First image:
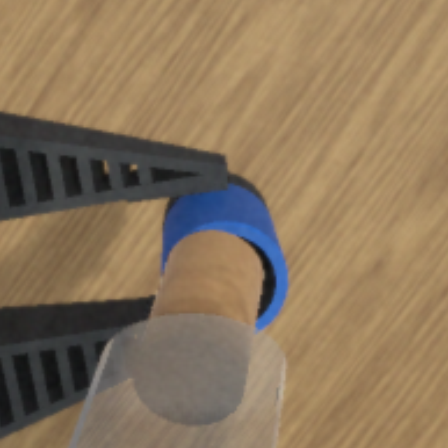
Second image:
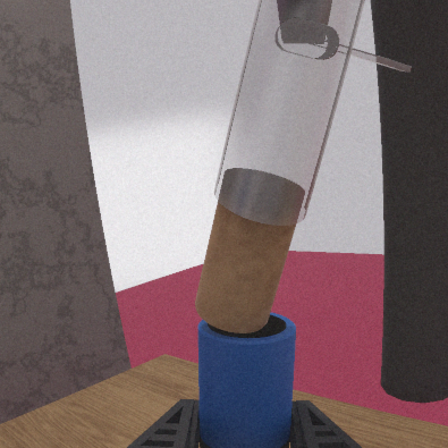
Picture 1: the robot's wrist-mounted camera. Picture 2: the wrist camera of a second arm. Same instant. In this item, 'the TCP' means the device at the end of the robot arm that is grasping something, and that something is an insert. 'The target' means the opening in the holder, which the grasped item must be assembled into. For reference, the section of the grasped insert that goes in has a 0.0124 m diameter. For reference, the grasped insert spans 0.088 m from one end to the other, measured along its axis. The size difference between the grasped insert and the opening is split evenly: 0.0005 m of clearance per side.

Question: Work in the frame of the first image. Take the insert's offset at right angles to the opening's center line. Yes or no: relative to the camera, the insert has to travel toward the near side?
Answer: No

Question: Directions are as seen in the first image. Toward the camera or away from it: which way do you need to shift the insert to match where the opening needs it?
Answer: Away

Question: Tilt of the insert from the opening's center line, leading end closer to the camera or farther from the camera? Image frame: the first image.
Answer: closer

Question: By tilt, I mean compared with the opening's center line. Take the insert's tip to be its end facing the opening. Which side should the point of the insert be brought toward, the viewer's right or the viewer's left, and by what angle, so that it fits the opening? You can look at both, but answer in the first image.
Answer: The viewer's left, 11°

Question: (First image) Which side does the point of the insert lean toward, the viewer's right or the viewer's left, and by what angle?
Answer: The viewer's right, 11°

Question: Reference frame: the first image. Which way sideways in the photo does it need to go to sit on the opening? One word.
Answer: right
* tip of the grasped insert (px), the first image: (214, 270)
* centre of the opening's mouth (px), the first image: (224, 283)
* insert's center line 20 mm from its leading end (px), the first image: (192, 366)
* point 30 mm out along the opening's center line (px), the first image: (237, 379)
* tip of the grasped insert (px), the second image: (230, 313)
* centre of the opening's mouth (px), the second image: (247, 324)
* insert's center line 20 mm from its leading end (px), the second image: (260, 199)
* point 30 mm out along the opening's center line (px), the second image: (250, 142)
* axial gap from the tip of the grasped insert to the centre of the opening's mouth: 2 mm
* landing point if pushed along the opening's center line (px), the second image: (230, 325)
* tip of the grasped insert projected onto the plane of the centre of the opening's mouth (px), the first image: (214, 265)

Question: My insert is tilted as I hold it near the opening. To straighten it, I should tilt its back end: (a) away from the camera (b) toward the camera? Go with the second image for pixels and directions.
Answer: a

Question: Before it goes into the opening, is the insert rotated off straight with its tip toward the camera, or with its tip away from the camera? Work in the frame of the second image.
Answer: It's rotated with its tip away from the camera.

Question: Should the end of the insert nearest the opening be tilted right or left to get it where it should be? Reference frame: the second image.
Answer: right

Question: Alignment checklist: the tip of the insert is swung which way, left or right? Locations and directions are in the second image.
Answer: left
